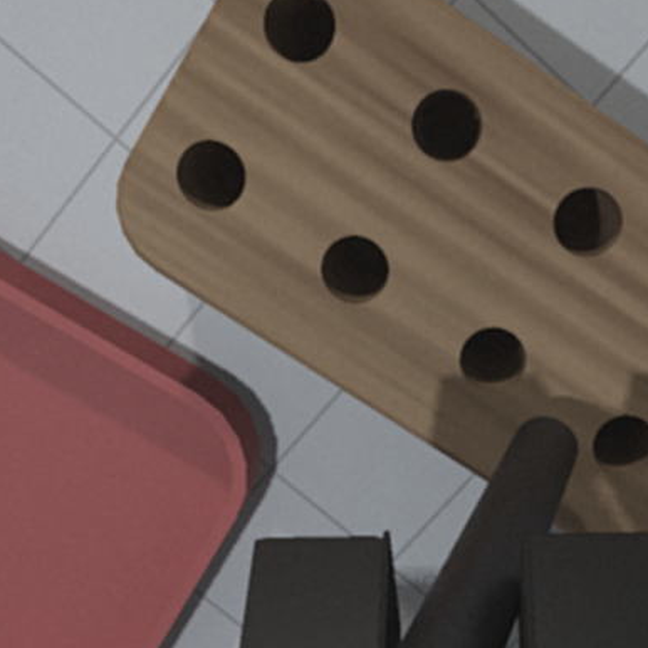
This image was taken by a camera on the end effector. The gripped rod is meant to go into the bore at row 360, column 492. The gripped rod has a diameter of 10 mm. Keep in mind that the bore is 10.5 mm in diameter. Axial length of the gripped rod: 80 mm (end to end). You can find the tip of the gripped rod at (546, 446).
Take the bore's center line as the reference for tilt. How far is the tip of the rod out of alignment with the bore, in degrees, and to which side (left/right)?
13.7 degrees, right
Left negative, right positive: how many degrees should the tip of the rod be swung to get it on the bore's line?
-13.7°
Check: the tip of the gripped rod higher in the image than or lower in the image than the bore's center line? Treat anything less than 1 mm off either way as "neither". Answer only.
Lower
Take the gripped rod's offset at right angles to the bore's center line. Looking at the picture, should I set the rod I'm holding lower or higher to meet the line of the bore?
higher
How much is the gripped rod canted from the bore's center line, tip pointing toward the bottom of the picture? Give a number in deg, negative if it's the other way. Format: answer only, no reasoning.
-5.0
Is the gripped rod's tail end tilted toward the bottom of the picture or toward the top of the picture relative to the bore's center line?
Down
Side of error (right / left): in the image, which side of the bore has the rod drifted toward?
Right
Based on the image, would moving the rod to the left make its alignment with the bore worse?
No
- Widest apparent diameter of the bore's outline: 67 px
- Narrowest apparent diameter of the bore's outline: 65 px
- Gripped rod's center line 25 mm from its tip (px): (513, 517)
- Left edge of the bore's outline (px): (459, 359)
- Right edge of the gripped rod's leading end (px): (575, 449)
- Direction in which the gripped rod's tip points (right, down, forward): [0.25, -0.34, 0.91]
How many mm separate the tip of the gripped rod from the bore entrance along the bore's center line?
Hard to tell from nearly end-on: probably 3 to 21 mm. A side view would help.
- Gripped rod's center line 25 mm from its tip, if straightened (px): (560, 503)
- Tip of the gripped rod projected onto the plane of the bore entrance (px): (541, 429)
